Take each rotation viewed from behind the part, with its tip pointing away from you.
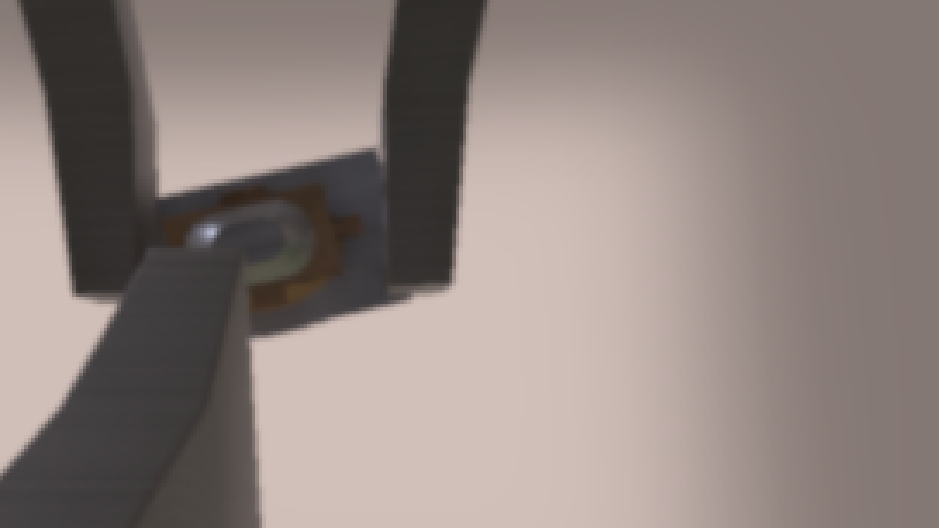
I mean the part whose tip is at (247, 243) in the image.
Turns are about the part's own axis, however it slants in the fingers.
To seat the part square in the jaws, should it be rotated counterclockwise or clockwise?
counterclockwise
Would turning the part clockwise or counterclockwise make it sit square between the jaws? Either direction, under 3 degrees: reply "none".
counterclockwise
